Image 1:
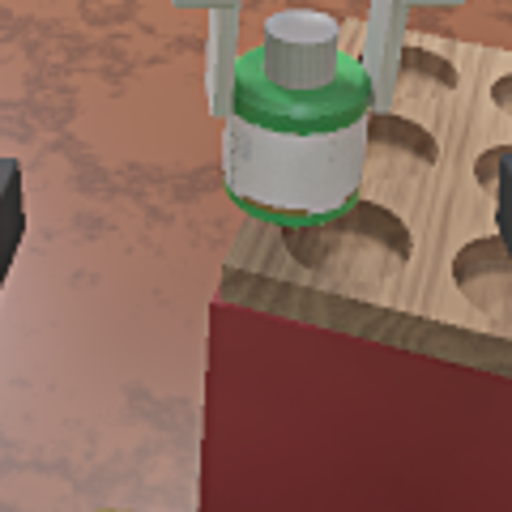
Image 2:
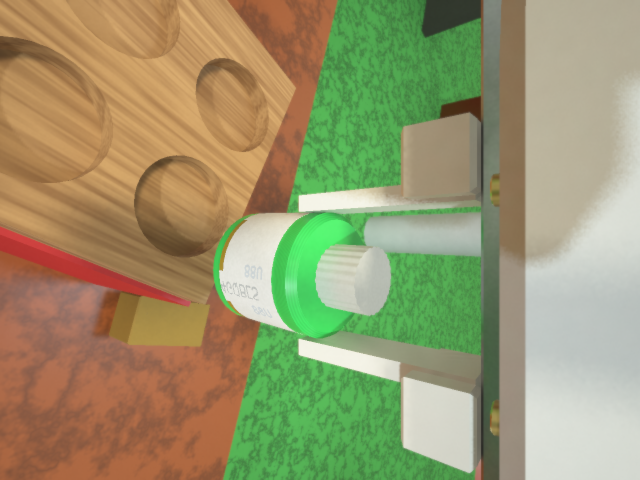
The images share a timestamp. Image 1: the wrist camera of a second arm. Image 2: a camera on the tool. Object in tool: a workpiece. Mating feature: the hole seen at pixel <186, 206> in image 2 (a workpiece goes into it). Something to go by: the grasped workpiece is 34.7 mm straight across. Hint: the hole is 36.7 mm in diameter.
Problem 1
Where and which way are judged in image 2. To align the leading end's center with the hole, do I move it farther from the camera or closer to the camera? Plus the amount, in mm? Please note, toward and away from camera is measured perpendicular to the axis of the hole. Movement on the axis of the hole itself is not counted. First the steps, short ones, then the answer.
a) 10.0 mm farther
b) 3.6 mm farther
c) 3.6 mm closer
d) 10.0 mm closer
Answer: Image 2: leading end at (255, 264), hole at (186, 206)
Image 1: leading end at (292, 189), hole at (347, 236)
Let g be the gap along the axis, d the offset away from image 2's camera, and s the offset downward in image 2
s ≈ 20.2 mm
In image 2 it looks 19.0 mm out along the axis: 0.51 g + 0.85 d - 0.13 s = 19.0
In image 1 it looks 9.4 mm out along the axis: 0.77 g - 0.6 d - 0.22 s = 9.4
Solving: g = 25.8 mm, d = 10.0 mm
Final answer: d
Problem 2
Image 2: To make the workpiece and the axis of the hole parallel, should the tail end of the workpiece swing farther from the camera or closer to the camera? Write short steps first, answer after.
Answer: Leading end at (255, 264)
30 mm back along its center line: (323, 274)
If it were straight, that would be at (325, 270)
The difference has a component of 2.6 px closer to the camera
At about 2.18 px/mm, that's 2.6 / 2.18 = 1.2 mm
Its tail end leans asin(1.2 / 30) = 2° that way, so its leading end points farther from the camera
Final answer: Farther
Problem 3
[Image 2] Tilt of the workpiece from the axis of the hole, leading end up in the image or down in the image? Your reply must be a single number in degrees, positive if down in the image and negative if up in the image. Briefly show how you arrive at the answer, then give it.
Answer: Leading end at (255, 264)
30 mm back along its center line: (323, 274)
If it were straight, that would be at (325, 270)
The difference has a component of 3.0 px down in the image
At about 3.53 px/mm, that's 3.0 / 3.53 = 0.8 mm
Its tail end leans asin(0.8 / 30) = 2° that way, so its leading end points up in the image
Final answer: -2
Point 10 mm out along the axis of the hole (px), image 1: (351, 208)
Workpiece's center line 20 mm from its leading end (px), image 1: (296, 123)
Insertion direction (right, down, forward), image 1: [-0.08, 0.85, 0.52]
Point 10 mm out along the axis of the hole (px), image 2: (202, 205)
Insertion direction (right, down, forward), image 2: [-0.78, -0.01, 0.62]
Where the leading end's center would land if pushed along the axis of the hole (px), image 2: (210, 261)
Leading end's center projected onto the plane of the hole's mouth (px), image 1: (283, 265)
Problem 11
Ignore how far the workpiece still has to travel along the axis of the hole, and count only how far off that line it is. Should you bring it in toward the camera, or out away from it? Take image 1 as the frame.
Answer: Out away from it
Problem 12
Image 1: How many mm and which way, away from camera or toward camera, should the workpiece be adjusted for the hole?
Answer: 15.6 mm away from the camera.
